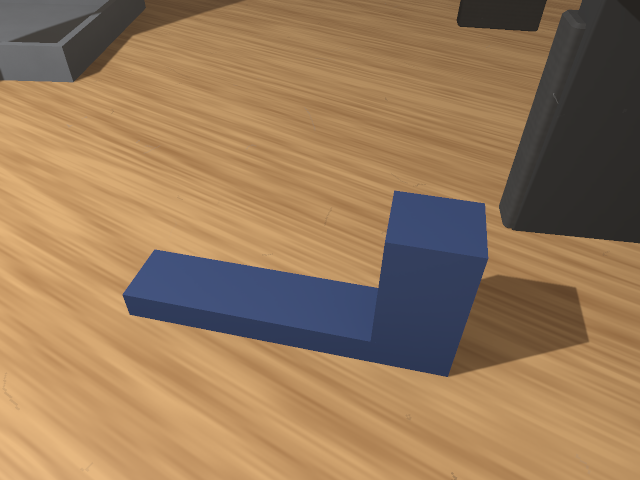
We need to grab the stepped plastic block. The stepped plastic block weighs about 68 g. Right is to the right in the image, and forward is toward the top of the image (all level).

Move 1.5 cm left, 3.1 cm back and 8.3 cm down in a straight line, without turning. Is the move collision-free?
Yes.
